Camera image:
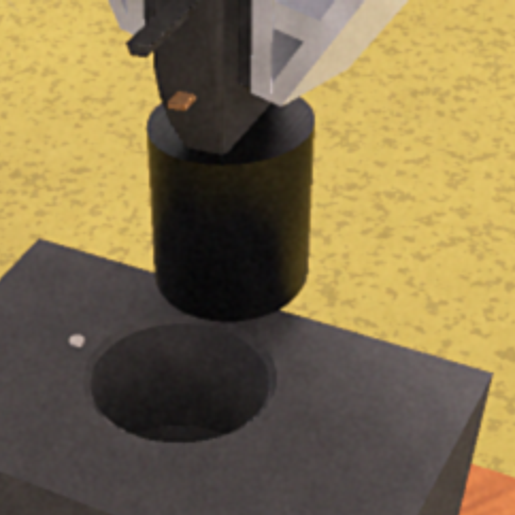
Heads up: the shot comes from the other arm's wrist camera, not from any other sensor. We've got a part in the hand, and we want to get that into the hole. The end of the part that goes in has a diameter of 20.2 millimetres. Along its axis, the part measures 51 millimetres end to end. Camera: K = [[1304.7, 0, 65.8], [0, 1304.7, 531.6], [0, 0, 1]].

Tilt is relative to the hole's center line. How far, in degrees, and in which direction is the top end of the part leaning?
2° to the left
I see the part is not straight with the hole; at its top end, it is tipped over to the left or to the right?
It is tipped to the left.
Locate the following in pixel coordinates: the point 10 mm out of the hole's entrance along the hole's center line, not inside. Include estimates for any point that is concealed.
[179, 314]
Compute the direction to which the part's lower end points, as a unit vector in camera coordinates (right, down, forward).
[0.09, 0.69, 0.71]
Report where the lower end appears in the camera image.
[230, 278]
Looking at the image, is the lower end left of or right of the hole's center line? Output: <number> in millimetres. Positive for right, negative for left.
6.3
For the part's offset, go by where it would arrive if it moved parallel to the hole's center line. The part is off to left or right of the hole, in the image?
Right
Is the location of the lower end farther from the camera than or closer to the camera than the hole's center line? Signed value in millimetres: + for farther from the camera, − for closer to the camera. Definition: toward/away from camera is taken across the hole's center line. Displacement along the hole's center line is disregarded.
14.7
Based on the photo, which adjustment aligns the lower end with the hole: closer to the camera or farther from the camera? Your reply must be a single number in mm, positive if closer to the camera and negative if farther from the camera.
14.7
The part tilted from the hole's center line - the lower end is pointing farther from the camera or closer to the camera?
Closer
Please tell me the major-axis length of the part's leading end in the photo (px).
145
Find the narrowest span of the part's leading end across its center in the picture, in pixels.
84
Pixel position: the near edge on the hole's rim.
[177, 438]
